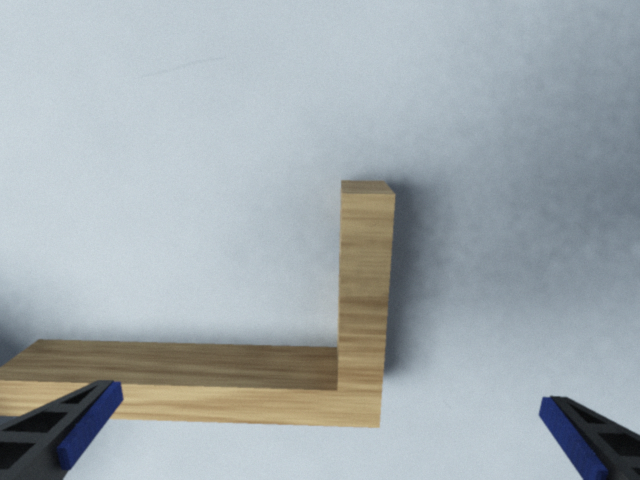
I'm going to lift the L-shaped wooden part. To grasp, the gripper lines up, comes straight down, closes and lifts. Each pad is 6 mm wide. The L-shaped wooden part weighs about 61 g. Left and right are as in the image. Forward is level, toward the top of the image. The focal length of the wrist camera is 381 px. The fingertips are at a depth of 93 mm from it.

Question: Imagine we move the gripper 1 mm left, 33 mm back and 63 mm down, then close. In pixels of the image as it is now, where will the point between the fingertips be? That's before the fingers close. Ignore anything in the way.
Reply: [328, 359]

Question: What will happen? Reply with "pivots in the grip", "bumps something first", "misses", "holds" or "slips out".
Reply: bumps something first
